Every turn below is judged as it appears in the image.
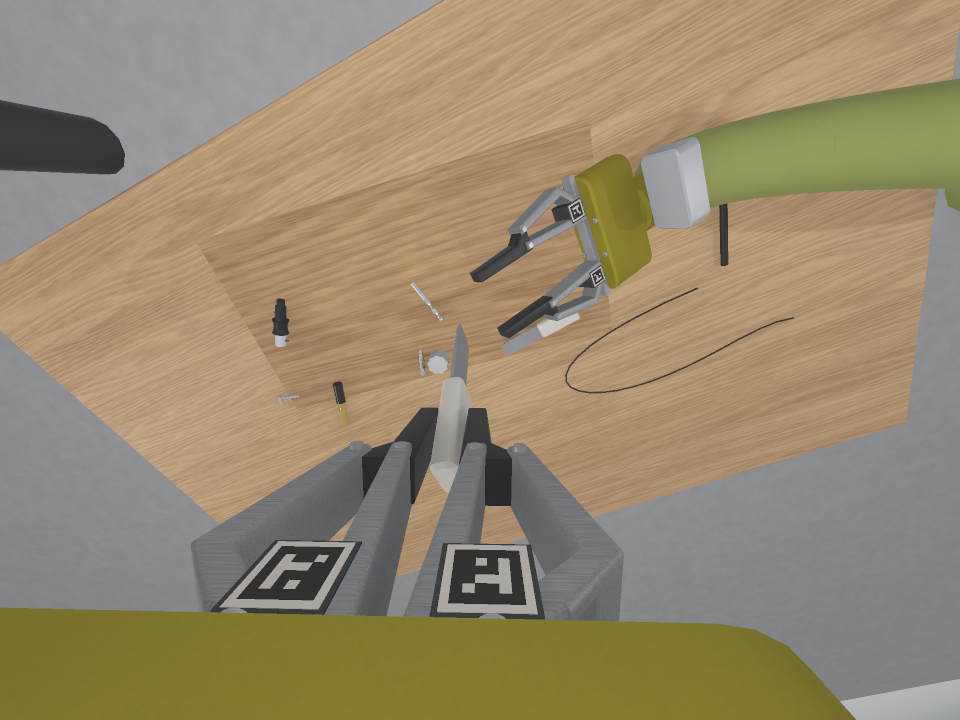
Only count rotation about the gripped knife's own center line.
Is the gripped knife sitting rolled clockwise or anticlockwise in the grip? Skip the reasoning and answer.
Anticlockwise
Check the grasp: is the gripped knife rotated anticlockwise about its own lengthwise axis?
Yes
